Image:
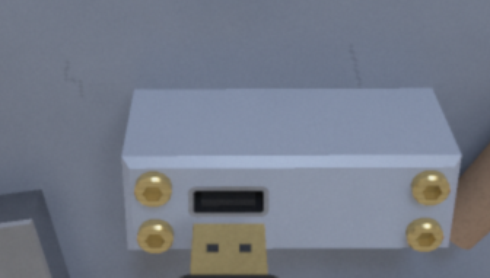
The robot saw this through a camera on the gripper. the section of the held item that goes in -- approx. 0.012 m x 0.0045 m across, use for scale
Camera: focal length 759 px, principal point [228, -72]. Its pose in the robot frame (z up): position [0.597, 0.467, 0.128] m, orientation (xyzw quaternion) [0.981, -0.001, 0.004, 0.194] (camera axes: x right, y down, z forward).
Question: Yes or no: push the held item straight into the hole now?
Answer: Yes. It's lined up and straight, so guide it straight in.

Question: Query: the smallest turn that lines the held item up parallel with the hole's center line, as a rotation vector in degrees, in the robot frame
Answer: [0, 0, 0]
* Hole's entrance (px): [228, 201]
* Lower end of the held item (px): [228, 232]
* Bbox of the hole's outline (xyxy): [192, 190, 264, 213]
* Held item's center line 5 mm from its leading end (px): [228, 255]
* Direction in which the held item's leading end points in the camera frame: [0.00, -0.37, 0.93]
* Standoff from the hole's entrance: 7 mm
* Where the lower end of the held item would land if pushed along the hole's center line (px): [228, 201]
